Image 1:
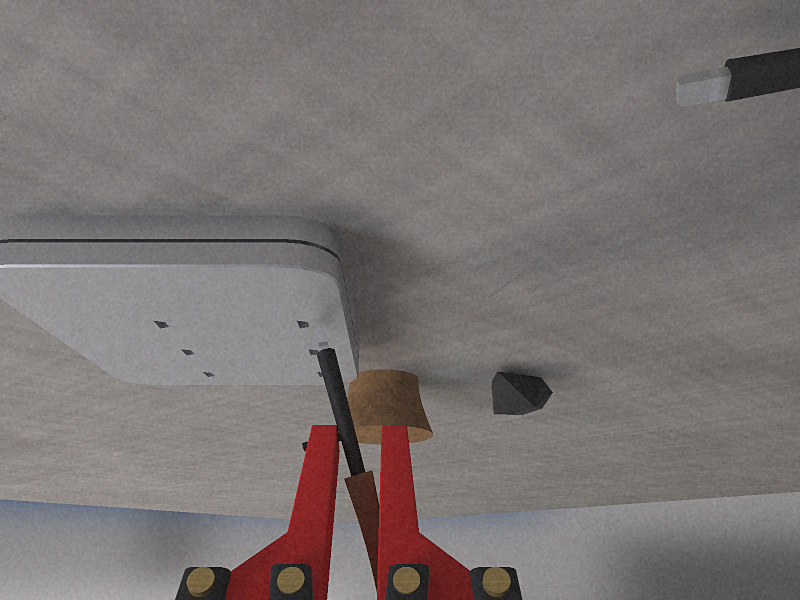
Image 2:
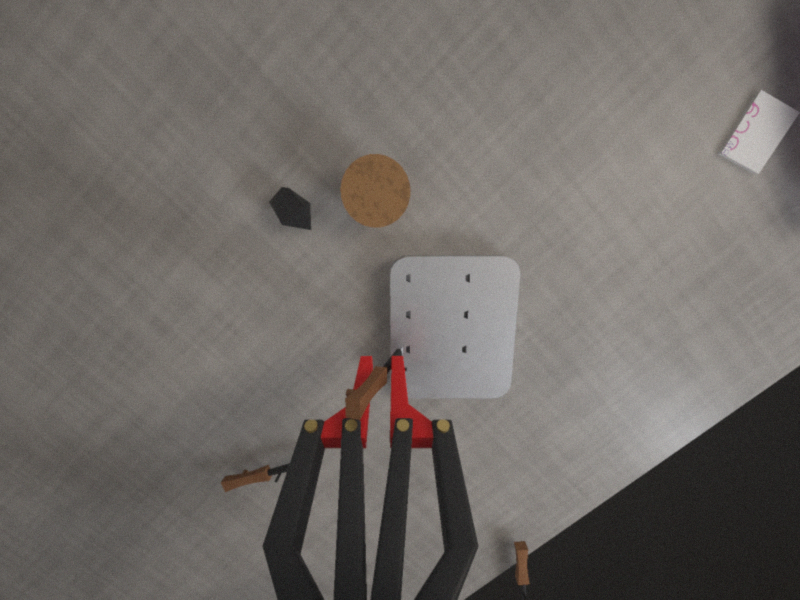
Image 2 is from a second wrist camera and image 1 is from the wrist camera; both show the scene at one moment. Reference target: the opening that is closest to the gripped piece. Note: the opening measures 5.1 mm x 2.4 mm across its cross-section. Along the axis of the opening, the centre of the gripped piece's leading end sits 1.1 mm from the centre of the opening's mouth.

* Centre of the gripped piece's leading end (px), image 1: (319, 329)
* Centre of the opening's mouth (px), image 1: (303, 324)
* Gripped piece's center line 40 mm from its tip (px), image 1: (367, 509)
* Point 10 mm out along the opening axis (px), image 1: (301, 367)
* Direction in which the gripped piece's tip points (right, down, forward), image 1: [-0.28, -0.90, 0.34]
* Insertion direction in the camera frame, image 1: [0.00, -0.93, 0.38]
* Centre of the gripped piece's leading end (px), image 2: (401, 350)
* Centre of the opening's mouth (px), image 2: (408, 349)
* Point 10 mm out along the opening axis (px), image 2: (408, 356)
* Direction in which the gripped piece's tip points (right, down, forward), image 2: [0.28, -0.18, 0.94]
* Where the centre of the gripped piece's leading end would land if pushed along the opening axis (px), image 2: (401, 349)
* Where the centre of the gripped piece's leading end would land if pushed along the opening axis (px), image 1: (319, 324)
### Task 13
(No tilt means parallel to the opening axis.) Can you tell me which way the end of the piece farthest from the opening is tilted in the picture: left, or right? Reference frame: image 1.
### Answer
Right
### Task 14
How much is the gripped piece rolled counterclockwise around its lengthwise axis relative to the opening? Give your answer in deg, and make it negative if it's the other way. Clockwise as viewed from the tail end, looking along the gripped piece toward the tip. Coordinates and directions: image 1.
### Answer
0
